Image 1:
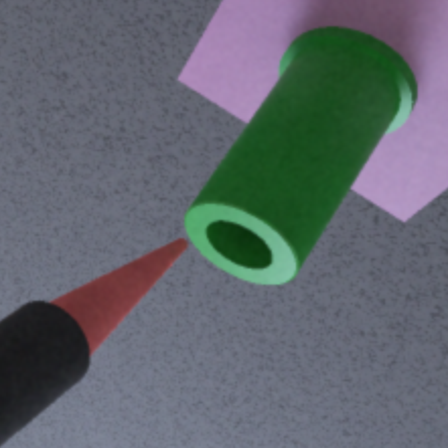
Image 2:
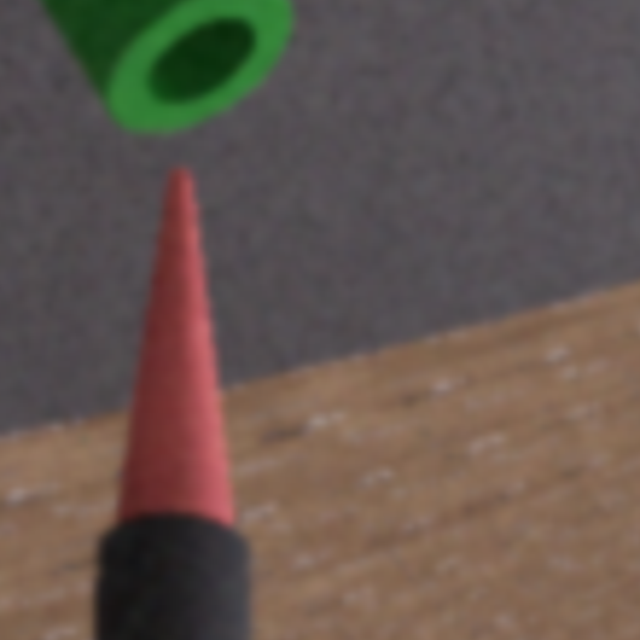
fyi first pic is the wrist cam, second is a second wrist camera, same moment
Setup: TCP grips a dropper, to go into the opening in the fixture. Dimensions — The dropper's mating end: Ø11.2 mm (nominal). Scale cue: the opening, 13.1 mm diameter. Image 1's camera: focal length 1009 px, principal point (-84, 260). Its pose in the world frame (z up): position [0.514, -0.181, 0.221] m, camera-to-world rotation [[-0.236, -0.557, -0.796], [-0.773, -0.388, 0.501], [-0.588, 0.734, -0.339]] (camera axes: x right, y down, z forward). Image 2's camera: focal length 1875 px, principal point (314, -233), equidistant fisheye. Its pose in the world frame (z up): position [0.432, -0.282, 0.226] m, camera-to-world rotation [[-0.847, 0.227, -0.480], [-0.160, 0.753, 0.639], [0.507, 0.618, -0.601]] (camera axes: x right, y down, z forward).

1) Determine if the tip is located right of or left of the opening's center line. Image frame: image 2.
Left
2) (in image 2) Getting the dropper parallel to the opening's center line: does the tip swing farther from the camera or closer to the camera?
Closer
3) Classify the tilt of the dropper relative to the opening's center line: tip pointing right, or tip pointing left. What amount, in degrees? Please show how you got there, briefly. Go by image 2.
Tip at (179, 175)
30 mm back along its center line: (174, 431)
If it were straight, that would be at (327, 403)
The difference has a component of 140.2 px left
At about 10.52 px/mm, that's 140.2 / 10.52 = 13.3 mm
Its tail end leans asin(13.3 / 30) = 26° that way, so its tip points right
=> Right, 26°
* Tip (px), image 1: (182, 243)
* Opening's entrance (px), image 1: (238, 245)
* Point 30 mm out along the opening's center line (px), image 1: (154, 372)
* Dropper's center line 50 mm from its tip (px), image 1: (19, 366)
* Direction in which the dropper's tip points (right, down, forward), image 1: [0.64, -0.37, 0.67]
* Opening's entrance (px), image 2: (201, 61)
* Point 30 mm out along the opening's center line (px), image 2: (351, 280)
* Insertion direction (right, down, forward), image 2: [-0.51, -0.62, 0.60]
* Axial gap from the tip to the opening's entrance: 7.9 mm
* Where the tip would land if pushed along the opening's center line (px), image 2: (143, 119)
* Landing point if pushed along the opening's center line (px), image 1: (204, 211)
